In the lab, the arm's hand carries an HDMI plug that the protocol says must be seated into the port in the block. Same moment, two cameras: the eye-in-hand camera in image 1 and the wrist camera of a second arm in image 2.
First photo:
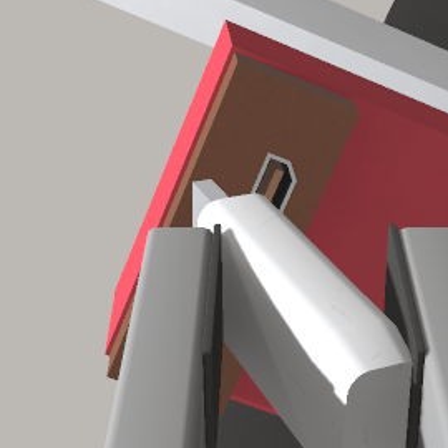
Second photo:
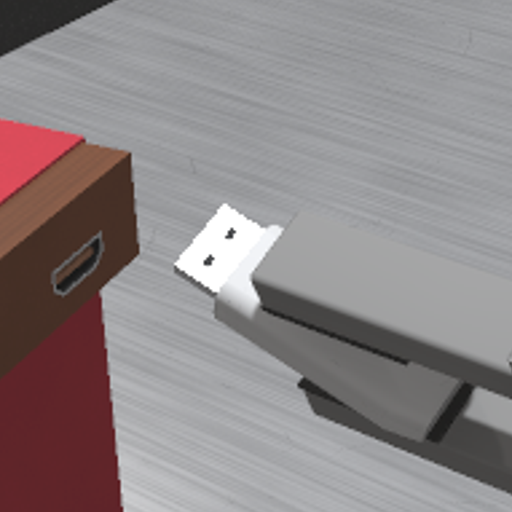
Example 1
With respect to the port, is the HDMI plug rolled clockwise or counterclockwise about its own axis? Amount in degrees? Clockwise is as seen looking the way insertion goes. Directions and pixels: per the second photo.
23° counterclockwise
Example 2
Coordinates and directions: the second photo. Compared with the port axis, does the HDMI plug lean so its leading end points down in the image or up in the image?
up
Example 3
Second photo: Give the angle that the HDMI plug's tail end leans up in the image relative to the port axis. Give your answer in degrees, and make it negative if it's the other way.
-19
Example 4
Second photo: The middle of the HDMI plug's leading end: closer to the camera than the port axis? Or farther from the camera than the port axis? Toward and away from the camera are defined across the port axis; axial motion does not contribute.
closer
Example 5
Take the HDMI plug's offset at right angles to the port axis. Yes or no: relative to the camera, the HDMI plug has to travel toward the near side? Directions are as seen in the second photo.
No
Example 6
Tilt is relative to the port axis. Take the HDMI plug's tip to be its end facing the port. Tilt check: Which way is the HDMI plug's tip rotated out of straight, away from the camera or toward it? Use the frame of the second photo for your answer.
The tip is rotated 13° toward the camera.
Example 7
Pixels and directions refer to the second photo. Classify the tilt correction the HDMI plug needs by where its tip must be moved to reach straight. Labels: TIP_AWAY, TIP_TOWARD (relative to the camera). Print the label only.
TIP_AWAY
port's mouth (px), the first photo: (266,202)
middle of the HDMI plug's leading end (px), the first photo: (206,224)
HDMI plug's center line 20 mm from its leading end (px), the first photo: (267,293)
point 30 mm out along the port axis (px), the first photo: (282,266)
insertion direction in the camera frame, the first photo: [-0.07, -0.33, 0.94]
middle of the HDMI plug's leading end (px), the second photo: (197,240)
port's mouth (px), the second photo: (78,266)
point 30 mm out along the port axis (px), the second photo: (230,304)
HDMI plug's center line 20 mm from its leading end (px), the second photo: (298,305)
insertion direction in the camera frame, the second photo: [-0.87, -0.19, 0.45]
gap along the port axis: 24.5 mm
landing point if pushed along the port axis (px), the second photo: (72,211)
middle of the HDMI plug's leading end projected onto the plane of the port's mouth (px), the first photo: (204,177)
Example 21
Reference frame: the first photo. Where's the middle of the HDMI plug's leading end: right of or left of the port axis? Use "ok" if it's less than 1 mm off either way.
left
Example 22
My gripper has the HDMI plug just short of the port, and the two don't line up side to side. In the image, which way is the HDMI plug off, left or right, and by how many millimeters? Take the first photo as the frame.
Left, 9.3 mm
